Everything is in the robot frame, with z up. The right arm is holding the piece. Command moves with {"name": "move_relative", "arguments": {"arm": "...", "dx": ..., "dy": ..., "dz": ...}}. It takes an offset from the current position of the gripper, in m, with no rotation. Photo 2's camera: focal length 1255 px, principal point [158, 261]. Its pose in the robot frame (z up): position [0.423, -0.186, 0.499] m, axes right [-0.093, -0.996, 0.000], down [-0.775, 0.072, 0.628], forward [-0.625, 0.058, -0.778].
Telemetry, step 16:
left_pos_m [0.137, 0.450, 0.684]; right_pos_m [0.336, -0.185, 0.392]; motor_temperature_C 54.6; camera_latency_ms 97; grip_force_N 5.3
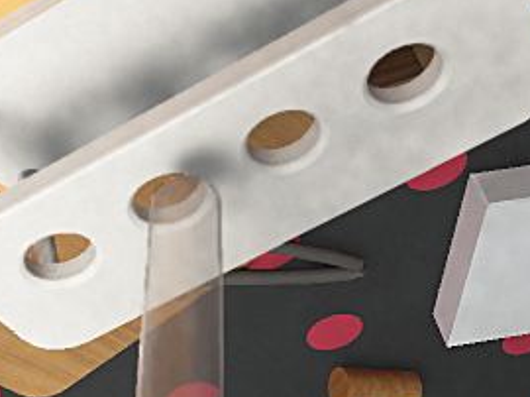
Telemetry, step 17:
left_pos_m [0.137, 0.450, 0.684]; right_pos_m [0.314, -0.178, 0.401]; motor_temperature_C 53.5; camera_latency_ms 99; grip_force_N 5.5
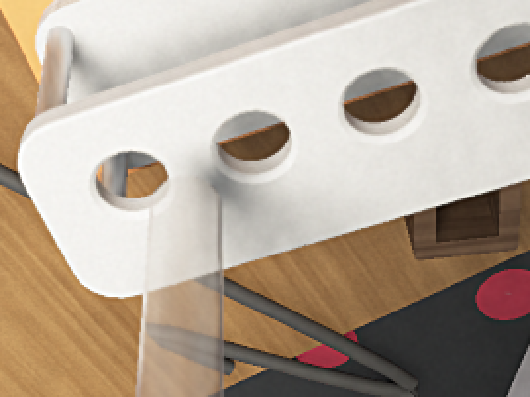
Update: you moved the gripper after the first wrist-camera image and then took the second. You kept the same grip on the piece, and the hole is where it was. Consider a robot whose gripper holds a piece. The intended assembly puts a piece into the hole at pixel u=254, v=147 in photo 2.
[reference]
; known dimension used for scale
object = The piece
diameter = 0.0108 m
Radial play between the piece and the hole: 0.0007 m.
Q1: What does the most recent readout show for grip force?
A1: 5.5 N
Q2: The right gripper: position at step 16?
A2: [0.336, -0.185, 0.392]
